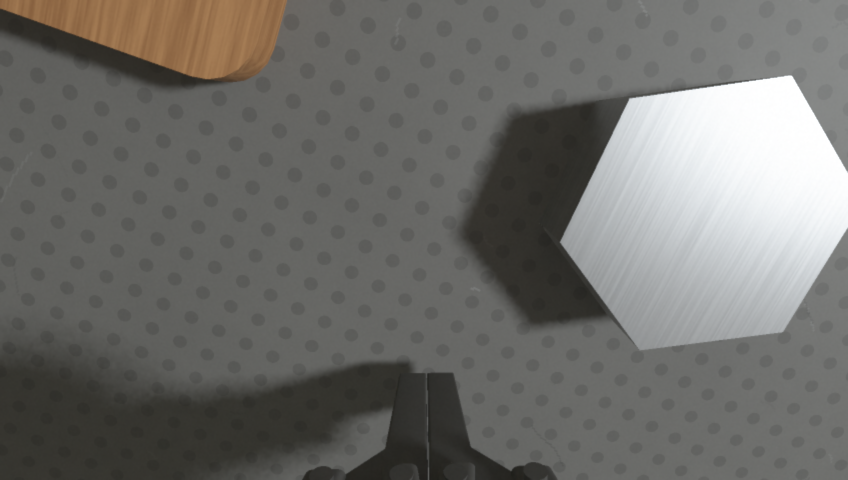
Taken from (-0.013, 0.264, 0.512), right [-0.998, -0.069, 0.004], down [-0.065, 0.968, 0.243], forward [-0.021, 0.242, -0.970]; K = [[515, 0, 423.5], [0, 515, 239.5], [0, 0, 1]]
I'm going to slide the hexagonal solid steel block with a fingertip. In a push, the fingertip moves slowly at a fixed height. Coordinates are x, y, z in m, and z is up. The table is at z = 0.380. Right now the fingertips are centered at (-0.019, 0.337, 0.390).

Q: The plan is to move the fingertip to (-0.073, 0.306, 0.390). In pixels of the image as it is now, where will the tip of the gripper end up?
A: (650, 298)

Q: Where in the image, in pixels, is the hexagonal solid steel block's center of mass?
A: (686, 212)

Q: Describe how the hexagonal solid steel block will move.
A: It slides, and turns counterclockwise by about 20° (seen from above).
